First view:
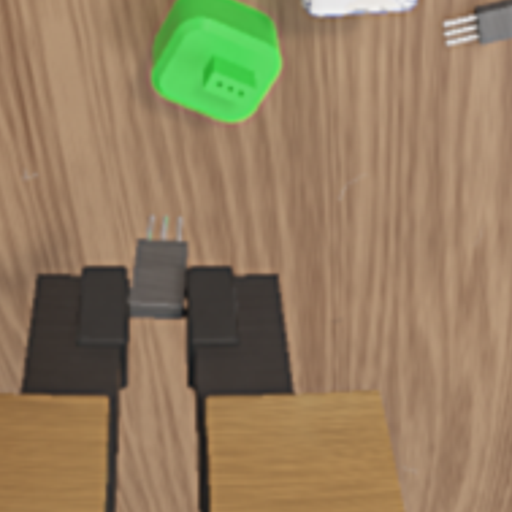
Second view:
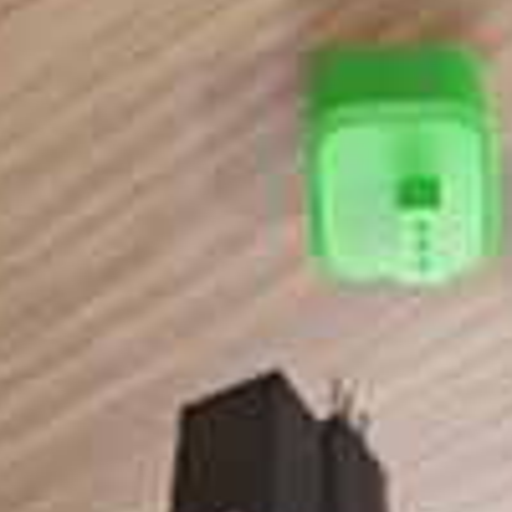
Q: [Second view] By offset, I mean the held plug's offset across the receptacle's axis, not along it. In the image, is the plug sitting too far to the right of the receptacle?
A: No

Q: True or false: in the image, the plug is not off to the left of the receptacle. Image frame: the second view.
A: False

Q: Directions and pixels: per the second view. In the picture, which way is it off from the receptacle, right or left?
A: left

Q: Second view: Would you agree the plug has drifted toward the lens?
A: Yes

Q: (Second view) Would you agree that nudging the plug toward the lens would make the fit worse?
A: Yes

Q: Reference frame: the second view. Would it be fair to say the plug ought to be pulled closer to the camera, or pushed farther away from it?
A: pushed

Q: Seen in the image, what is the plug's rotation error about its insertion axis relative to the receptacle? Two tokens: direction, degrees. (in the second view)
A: anticlockwise 26

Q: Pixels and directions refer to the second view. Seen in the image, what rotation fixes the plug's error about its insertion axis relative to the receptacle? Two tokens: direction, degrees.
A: clockwise 26
